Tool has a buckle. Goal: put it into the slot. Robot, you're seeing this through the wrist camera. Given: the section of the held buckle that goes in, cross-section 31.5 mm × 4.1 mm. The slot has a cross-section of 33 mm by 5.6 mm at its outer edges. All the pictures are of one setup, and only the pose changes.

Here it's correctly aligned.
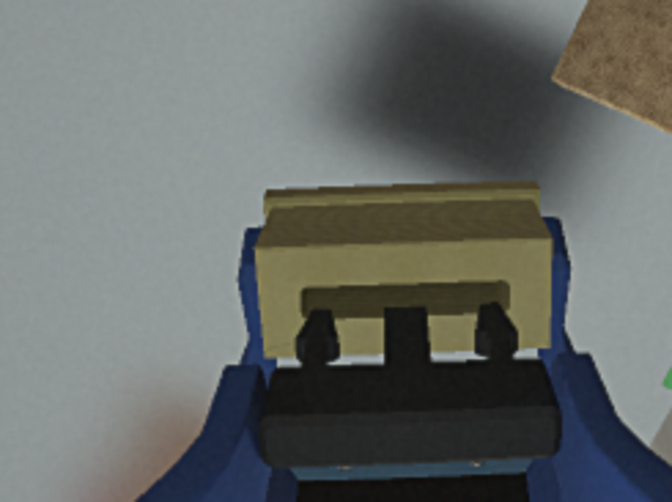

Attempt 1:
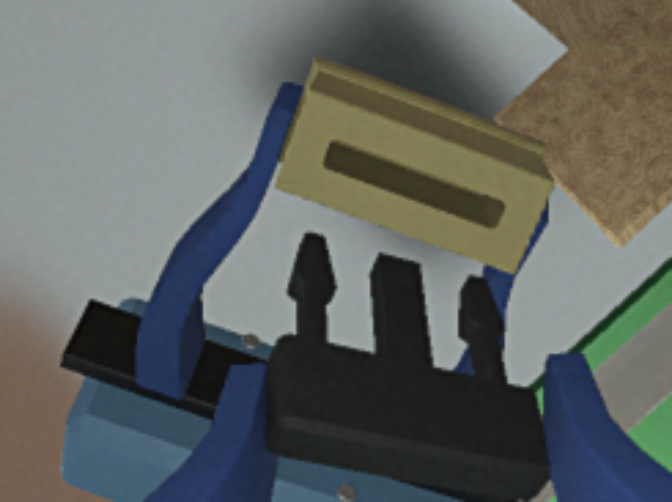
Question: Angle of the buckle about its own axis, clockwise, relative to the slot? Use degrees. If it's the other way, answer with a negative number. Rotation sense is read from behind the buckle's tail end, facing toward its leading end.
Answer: 0
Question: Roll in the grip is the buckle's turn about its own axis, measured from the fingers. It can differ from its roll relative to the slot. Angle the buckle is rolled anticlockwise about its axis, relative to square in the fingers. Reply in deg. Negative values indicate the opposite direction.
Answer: -24

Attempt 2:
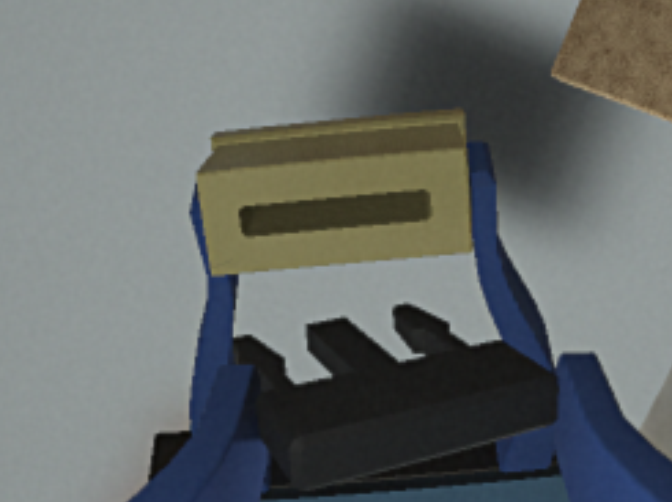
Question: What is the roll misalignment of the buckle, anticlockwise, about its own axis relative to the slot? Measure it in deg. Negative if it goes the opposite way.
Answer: -3
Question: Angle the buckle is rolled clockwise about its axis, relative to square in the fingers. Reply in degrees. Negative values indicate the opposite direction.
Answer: 0

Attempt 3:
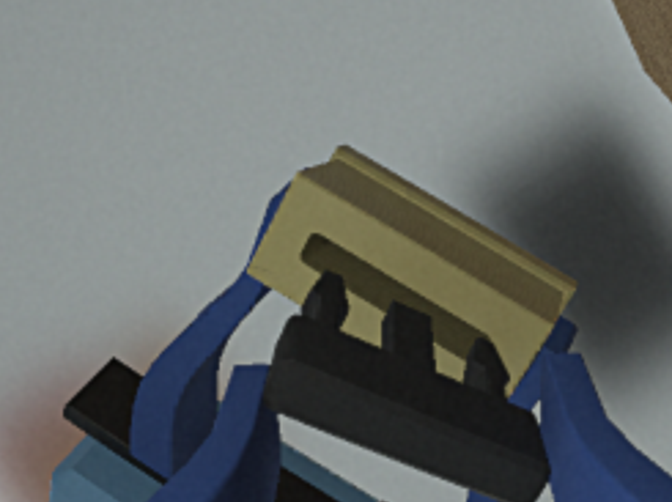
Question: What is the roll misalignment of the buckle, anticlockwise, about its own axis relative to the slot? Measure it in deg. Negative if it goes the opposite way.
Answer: 2
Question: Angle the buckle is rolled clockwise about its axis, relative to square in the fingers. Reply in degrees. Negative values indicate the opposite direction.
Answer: 27

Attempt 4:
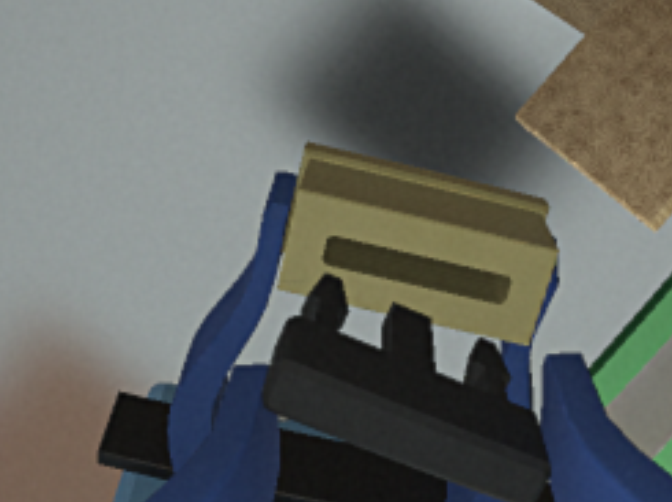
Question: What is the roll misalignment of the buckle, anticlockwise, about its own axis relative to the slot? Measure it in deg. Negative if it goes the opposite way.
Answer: -11
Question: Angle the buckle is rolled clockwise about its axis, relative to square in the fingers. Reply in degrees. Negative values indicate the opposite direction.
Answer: 26

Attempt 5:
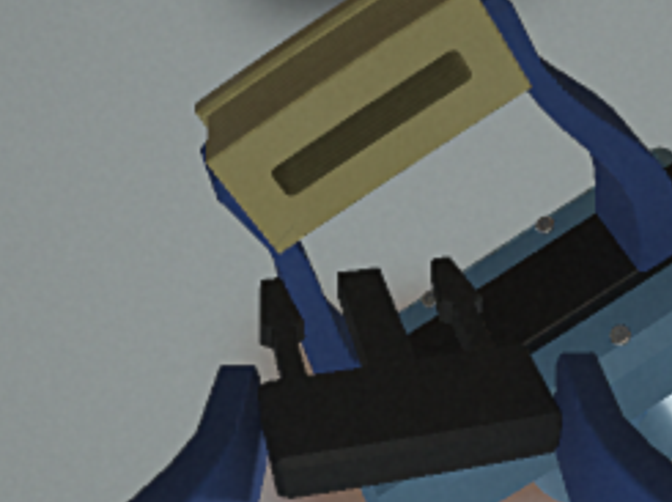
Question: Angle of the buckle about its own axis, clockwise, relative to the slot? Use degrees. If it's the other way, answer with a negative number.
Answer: 32
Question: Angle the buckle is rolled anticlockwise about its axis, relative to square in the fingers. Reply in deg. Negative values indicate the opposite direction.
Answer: -4

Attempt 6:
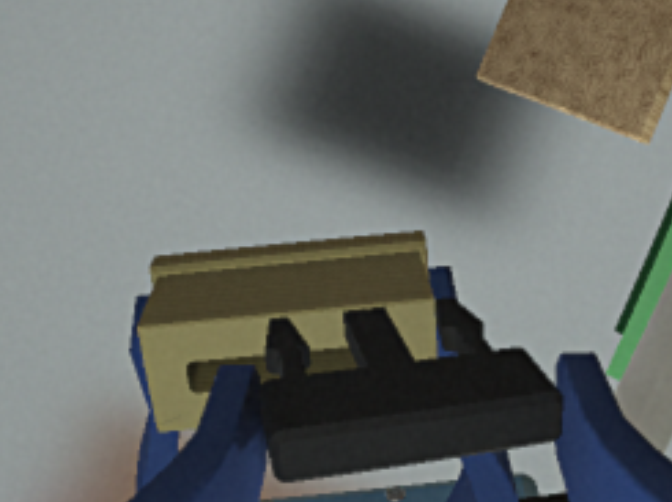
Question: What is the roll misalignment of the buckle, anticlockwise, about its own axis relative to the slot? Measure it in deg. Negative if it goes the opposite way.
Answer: -2
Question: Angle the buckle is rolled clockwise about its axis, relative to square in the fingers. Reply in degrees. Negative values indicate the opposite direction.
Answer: 0

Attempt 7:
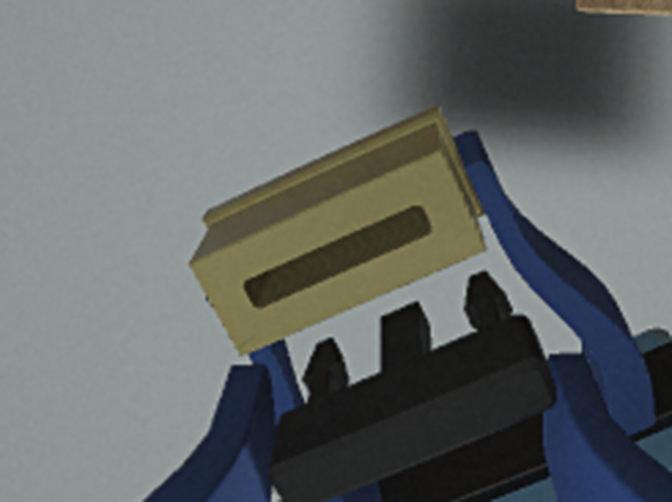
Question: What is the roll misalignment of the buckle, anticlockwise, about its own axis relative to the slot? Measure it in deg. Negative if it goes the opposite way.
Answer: 0
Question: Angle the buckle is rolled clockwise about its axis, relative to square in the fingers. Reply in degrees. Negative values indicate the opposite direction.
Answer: -23
